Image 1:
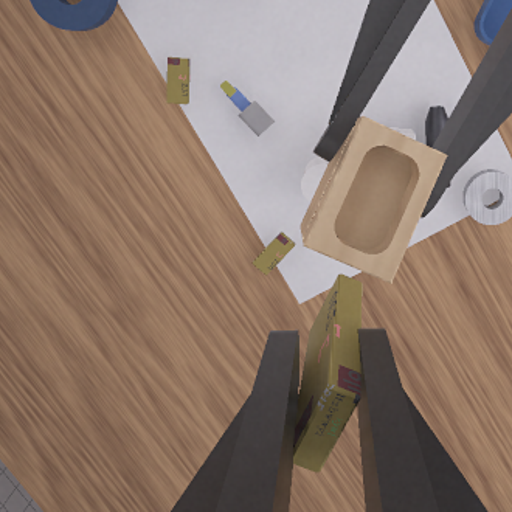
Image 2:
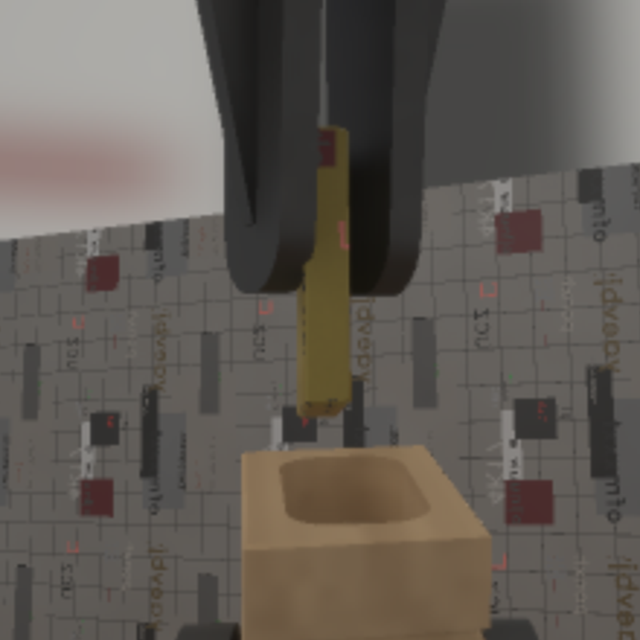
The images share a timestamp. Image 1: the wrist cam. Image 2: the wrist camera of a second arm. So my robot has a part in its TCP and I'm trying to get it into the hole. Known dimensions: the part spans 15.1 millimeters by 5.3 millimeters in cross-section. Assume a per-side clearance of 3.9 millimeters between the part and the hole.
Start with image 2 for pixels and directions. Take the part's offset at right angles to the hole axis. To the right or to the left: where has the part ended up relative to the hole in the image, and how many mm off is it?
To the left, 2.9 mm

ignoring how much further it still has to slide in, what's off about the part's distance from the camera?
it's too far

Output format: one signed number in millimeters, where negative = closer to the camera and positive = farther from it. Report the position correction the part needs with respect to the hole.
-23.3

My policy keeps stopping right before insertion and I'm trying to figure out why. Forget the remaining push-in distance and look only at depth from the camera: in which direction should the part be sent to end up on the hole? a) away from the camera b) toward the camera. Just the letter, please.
b

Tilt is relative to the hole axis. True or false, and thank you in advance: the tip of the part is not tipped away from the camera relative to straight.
True
